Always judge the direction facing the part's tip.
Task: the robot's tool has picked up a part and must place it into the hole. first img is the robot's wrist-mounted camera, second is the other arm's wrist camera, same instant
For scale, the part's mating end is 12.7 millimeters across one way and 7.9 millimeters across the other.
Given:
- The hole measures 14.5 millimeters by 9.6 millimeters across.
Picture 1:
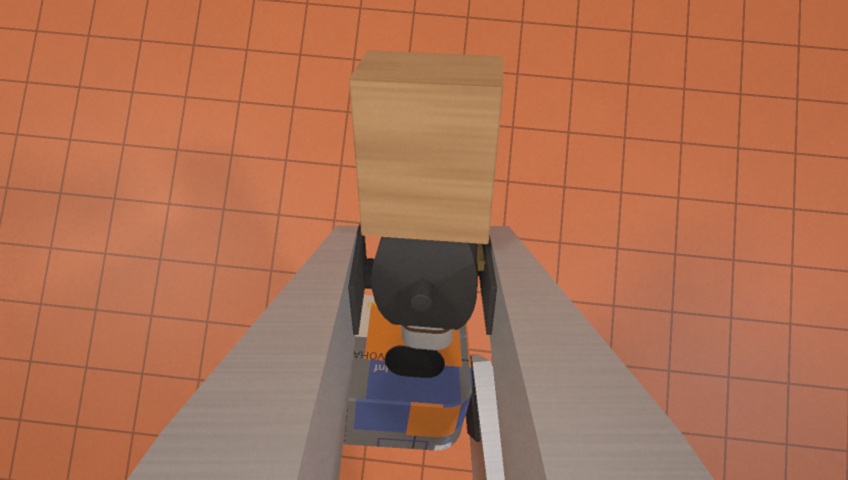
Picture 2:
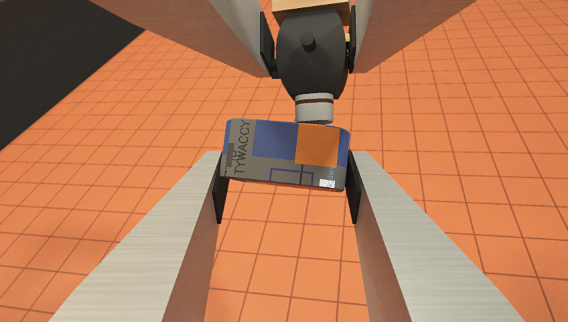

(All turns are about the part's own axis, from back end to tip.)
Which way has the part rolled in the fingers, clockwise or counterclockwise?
Counterclockwise

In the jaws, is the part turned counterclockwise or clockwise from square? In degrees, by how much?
Counterclockwise, 6.4°
